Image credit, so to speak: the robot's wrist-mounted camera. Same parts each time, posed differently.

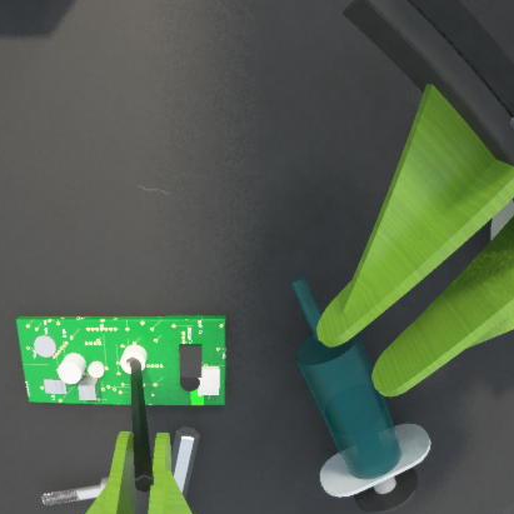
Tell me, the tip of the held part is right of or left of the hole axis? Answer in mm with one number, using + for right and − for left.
1.0
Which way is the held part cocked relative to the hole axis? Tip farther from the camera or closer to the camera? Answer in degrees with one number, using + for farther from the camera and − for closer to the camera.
10.5
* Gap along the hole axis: 1.1 mm

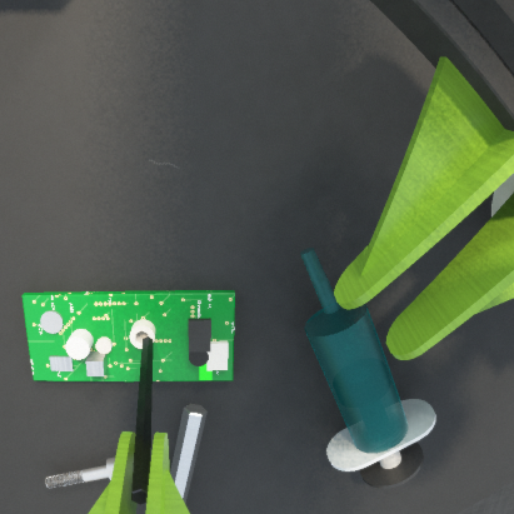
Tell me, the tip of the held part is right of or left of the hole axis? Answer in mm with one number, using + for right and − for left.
2.0
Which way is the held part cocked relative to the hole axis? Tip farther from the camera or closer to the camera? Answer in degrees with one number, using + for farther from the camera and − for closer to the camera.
0.8
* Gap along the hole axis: 2.5 mm

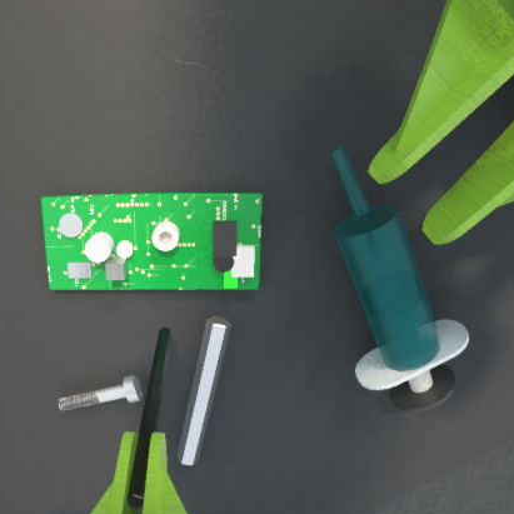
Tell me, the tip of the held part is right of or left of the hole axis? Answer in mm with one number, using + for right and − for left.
6.3
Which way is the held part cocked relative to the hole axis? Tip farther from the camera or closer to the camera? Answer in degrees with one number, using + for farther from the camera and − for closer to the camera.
0.0
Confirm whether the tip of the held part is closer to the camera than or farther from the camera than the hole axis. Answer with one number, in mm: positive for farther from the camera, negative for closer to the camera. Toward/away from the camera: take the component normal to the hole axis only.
26.4
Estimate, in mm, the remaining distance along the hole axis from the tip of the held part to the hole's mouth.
Can't tell exactly from nearly end-on: about 0 to 14 mm. A look from the side would settle it.

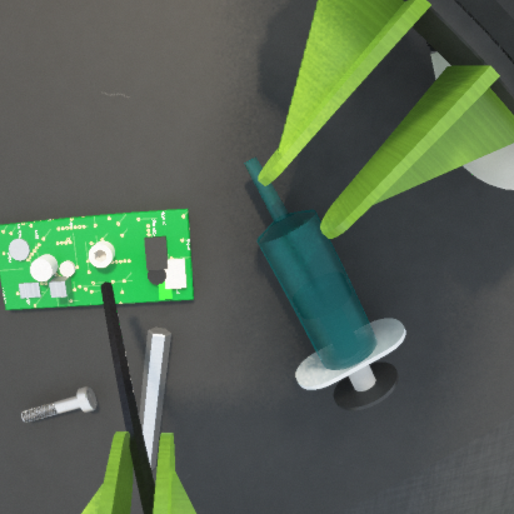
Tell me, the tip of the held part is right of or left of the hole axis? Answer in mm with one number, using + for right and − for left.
6.1
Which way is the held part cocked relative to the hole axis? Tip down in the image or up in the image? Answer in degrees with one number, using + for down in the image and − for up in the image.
-21.8
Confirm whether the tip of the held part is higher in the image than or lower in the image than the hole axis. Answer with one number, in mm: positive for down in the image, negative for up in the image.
3.9
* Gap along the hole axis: 21.4 mm

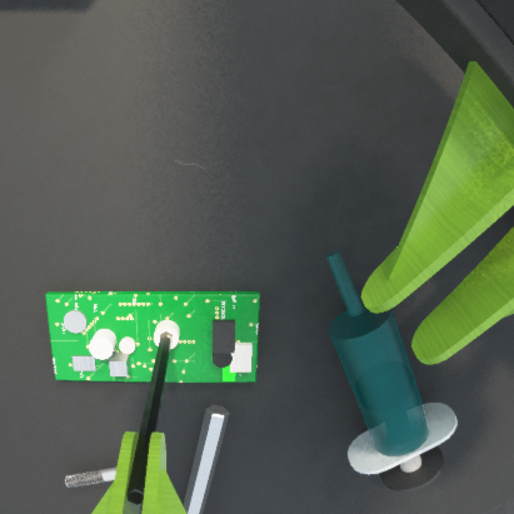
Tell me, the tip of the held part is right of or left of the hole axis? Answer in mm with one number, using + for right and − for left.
0.0
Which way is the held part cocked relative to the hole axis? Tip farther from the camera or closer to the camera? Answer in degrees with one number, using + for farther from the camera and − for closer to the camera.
0.0
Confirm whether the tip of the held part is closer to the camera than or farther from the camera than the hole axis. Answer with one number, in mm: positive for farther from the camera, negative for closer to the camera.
0.0
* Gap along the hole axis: 2.4 mm

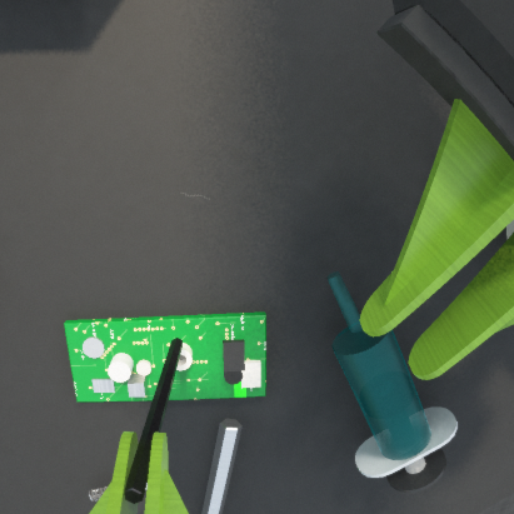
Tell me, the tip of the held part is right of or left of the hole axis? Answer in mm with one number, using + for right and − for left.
-1.5
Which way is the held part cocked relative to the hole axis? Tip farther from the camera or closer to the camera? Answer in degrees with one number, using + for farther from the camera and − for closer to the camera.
0.1
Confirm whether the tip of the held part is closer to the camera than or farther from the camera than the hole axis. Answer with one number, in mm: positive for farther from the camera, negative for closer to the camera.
-9.9
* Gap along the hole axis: 9.2 mm

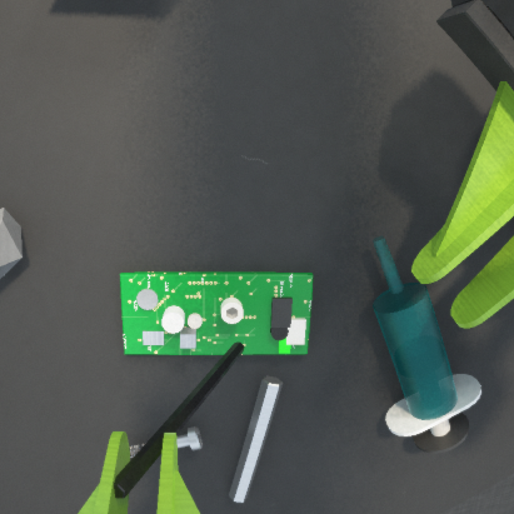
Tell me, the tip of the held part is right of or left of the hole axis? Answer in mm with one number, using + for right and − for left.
0.4
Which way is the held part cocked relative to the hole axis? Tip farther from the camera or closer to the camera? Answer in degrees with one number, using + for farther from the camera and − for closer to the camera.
4.2
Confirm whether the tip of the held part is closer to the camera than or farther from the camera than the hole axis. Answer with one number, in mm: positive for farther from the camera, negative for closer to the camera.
1.6
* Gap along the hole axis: 25.7 mm

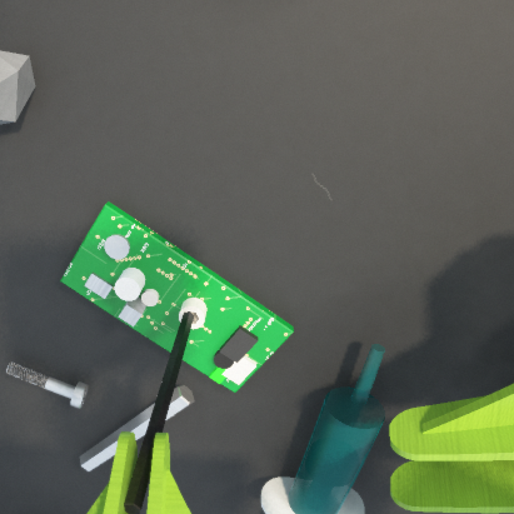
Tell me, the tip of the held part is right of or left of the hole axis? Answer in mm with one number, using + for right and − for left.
-1.1
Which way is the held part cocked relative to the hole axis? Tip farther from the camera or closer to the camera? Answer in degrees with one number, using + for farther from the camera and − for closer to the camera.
0.0
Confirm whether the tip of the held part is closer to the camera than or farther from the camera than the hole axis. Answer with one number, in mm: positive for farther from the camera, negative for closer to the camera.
-0.3
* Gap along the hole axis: 0.2 mm
